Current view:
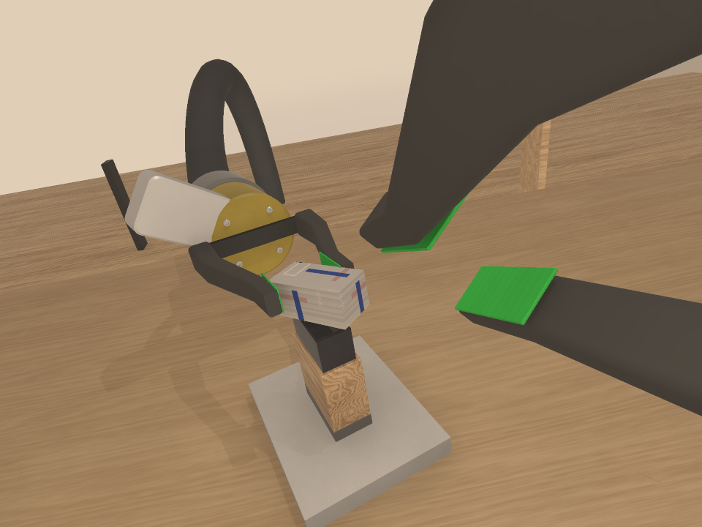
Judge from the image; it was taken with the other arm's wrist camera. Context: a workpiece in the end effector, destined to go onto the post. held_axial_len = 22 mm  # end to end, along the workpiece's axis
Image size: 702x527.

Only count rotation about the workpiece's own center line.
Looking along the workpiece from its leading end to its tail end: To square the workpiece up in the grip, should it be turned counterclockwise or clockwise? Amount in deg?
Counterclockwise, 30°

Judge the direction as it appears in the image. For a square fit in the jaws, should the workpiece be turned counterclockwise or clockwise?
Clockwise
